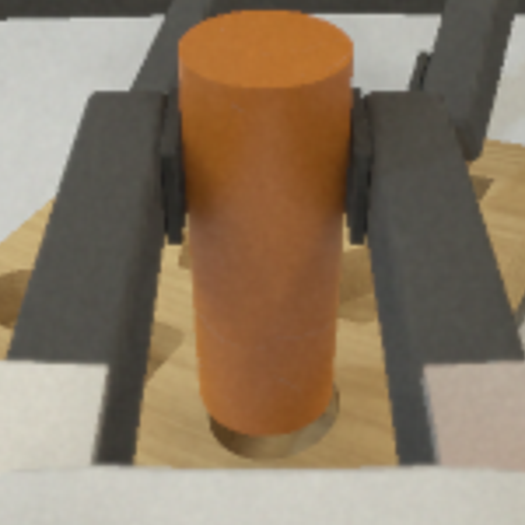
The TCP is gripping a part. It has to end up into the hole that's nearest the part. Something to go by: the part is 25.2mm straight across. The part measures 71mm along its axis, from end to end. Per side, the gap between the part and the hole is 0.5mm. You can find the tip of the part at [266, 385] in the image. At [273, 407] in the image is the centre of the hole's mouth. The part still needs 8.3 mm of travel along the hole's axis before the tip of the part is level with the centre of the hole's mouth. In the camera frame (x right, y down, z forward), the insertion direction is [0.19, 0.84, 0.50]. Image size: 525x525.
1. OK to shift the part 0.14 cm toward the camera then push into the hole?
Not yet. That move goes the wrong way. Tilt the part's top 10.8° left and 2.5° away from the camera, pivoting on its bottom. Move the part 0.14 cm away from the camera. Then push it straight in.
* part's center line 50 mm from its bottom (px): [266, 165]
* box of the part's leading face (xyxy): [199, 338, 332, 436]
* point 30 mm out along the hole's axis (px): [241, 297]
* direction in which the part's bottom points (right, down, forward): [0.00, 0.86, 0.52]
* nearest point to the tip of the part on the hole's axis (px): [265, 379]
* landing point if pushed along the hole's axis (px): [274, 413]
